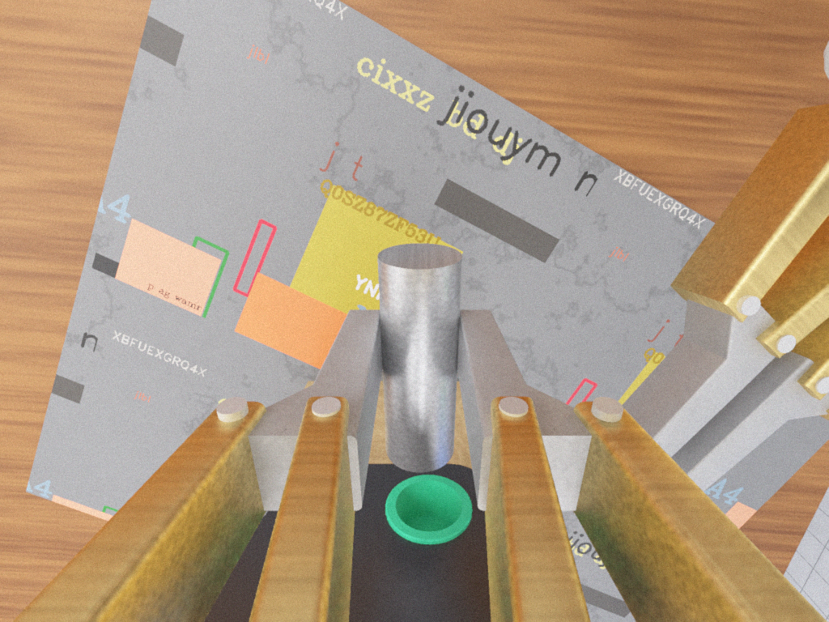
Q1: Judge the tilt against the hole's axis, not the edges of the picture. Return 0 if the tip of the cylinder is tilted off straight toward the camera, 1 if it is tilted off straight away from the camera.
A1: 1
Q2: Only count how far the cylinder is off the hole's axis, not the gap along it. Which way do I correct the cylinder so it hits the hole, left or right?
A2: right
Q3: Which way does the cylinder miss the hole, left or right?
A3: left
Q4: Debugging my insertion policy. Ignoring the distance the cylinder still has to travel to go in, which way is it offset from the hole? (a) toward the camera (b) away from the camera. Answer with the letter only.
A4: b
